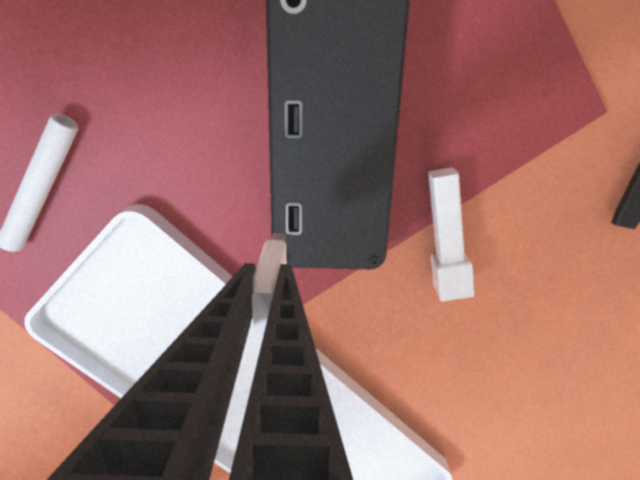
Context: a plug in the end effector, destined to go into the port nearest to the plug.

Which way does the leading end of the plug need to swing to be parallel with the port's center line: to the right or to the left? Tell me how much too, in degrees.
0 degrees
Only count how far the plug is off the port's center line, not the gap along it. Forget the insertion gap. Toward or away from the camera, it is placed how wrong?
Too far away from the camera
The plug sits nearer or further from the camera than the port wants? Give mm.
Further, 1 mm.
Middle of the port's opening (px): (293, 219)
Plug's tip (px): (279, 248)
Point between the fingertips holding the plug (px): (268, 283)
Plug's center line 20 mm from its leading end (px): (273, 273)
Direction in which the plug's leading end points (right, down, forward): [0.02, -0.40, 0.92]
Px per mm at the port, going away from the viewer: 2.2
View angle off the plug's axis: 25 degrees
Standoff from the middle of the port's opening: 29 mm
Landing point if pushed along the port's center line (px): (286, 219)
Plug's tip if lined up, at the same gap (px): (288, 247)
